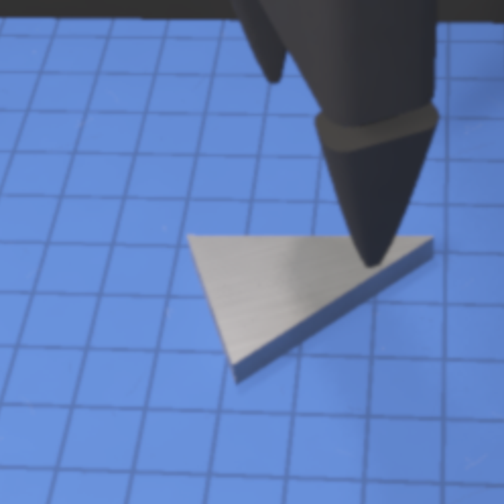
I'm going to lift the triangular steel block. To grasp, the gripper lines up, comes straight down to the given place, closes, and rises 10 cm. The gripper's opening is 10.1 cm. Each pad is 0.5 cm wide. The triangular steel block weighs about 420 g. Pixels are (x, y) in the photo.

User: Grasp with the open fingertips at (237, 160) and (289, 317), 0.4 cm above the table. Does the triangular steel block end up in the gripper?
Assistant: No.
